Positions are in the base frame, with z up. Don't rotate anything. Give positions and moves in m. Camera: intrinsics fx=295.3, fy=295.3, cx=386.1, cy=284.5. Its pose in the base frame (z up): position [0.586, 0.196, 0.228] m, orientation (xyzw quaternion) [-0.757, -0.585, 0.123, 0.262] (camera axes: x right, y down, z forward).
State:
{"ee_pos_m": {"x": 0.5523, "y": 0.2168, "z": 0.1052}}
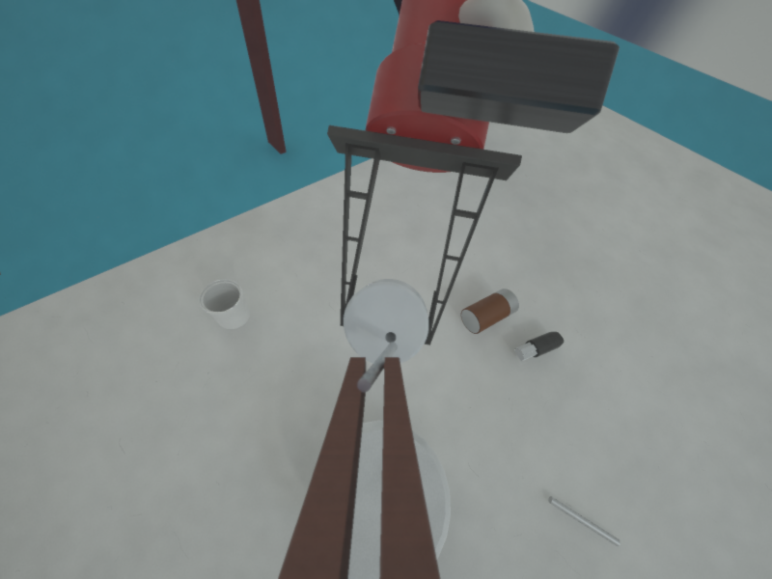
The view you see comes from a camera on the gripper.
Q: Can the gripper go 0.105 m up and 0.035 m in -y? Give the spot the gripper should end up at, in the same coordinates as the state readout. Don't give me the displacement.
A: {"x": 0.5523, "y": 0.1818, "z": 0.2102}
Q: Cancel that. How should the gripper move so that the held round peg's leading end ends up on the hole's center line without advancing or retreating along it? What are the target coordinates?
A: {"x": 0.5497, "y": 0.2154, "z": 0.1064}
